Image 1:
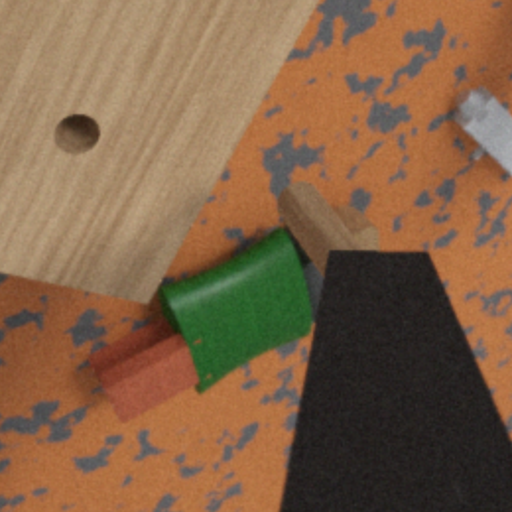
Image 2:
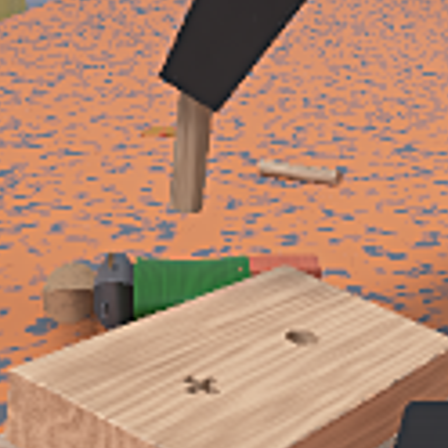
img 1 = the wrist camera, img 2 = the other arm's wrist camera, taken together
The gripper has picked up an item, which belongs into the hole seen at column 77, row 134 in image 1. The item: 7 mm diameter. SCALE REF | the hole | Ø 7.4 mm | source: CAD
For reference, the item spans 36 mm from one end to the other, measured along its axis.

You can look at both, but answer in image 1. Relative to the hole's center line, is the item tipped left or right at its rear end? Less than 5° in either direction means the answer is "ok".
ok

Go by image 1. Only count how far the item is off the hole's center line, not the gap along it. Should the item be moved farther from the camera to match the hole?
No
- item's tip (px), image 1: (297, 200)
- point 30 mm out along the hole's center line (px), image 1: (118, 240)
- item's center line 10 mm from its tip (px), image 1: (323, 235)
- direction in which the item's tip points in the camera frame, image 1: [-0.41, -0.54, 0.74]
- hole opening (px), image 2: (302, 337)
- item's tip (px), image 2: (185, 206)
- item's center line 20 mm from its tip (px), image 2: (194, 117)
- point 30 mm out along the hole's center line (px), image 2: (324, 213)
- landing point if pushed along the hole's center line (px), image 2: (173, 306)
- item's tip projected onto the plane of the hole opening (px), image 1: (248, 127)

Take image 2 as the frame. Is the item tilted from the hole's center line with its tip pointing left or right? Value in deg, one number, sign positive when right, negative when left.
1.4

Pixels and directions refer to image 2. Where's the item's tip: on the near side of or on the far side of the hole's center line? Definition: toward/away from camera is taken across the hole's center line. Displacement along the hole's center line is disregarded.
far side

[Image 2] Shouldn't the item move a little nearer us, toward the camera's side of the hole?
Yes

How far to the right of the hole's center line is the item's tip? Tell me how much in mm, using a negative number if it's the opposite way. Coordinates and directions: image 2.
-28.3
